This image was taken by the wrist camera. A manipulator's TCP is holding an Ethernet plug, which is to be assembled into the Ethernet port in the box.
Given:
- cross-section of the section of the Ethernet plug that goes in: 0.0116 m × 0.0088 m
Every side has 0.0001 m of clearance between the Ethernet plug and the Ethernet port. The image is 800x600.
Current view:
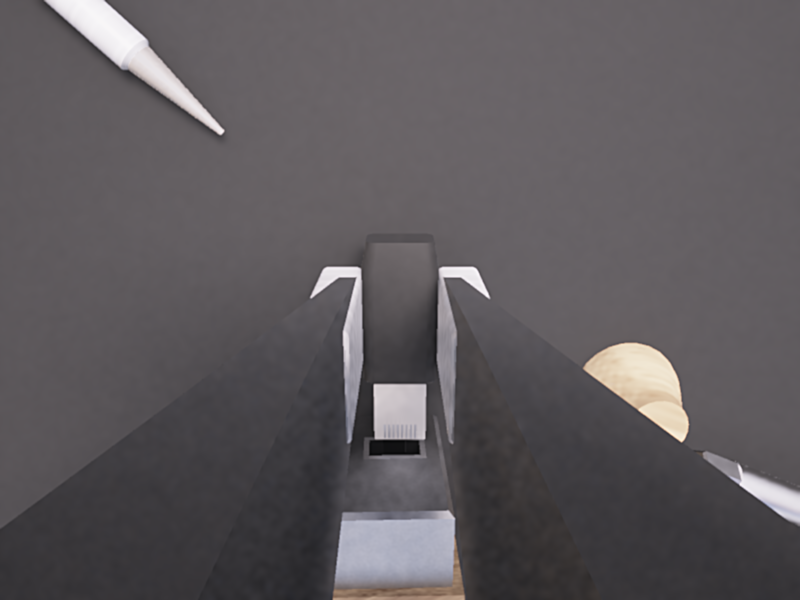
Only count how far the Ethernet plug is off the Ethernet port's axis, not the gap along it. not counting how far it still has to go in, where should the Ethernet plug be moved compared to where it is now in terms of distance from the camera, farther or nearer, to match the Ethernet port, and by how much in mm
nearer, 3 mm
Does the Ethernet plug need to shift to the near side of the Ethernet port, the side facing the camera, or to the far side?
near
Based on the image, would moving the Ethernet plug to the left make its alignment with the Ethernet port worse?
No
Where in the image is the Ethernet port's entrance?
(394, 447)
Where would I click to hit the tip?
(399, 432)
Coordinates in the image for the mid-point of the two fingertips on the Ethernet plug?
(399, 311)
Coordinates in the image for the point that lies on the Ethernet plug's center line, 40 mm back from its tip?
(399, 268)
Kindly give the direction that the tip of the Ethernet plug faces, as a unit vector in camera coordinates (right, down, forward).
[0.00, 0.95, 0.31]
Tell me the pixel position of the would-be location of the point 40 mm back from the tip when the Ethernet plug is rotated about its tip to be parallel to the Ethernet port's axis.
(399, 268)
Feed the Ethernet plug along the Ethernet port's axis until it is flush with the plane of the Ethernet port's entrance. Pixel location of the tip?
(399, 441)
